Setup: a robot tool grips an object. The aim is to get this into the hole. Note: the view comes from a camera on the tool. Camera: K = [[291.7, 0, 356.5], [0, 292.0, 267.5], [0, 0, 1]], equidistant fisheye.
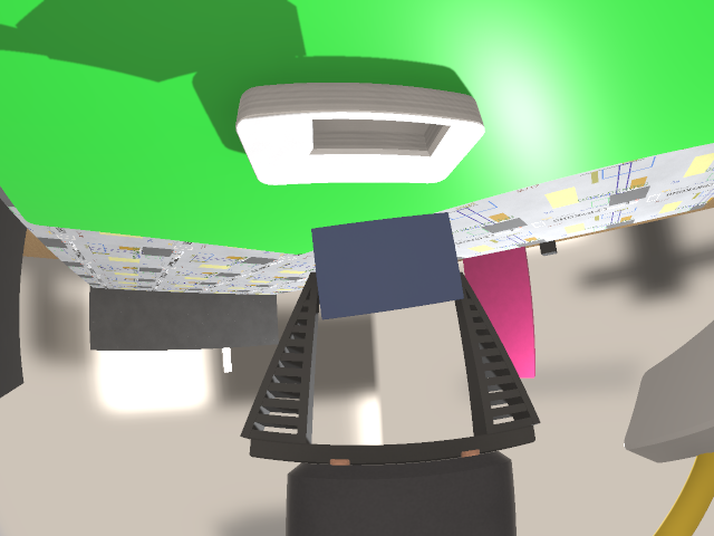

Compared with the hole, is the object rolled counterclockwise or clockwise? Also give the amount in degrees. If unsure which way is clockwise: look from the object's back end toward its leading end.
Counterclockwise, 6 degrees
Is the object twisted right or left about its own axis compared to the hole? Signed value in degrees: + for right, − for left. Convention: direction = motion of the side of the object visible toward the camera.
-6
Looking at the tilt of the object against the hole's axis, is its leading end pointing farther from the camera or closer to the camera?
Closer
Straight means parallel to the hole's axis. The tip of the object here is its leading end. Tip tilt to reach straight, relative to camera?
2° away from the camera.
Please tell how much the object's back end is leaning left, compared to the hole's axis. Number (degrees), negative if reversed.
-4
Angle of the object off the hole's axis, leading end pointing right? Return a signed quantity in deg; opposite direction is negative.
-4
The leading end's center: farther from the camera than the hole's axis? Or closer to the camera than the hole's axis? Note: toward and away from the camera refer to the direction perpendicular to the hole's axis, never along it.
Farther
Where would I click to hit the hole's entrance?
x=376, y=138
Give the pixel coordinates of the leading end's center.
x=379, y=226
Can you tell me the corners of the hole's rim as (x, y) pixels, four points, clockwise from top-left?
x=311, y=122, x=444, y=128, x=428, y=154, x=312, y=152
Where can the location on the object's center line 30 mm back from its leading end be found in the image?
x=390, y=298
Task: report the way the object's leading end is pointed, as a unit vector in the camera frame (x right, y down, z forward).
[-0.13, -0.98, 0.14]
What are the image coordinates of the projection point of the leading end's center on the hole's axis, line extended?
x=384, y=220
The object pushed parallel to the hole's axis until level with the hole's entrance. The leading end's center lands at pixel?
x=372, y=148
